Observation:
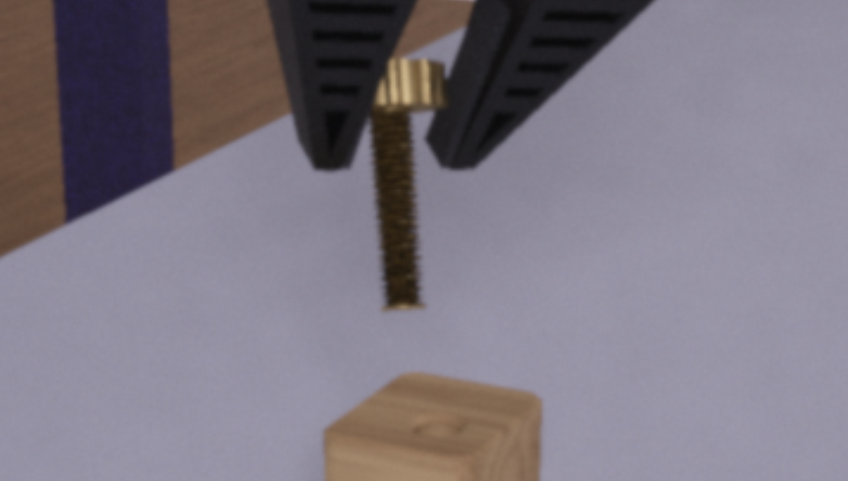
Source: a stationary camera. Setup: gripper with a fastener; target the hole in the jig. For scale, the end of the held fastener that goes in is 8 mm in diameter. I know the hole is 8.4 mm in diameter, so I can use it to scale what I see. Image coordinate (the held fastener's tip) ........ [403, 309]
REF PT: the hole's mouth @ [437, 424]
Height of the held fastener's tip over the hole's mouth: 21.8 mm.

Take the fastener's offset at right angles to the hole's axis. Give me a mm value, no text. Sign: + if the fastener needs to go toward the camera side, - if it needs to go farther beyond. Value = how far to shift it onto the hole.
-3.1
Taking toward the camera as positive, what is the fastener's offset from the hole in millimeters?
3.1 mm
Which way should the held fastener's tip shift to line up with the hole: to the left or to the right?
right
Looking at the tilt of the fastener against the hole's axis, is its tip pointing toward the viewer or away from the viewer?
toward
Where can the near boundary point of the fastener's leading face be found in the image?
[402, 309]
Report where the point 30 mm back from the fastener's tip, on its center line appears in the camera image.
[390, 128]
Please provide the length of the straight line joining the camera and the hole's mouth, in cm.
41.1 cm
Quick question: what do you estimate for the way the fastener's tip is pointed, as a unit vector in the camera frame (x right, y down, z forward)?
[0.06, 1.00, 0.08]
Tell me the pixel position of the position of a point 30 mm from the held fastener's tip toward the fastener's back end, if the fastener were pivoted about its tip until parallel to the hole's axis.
[403, 133]
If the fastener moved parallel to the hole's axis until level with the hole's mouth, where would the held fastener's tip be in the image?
[403, 431]
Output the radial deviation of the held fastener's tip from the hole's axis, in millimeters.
6.5 mm
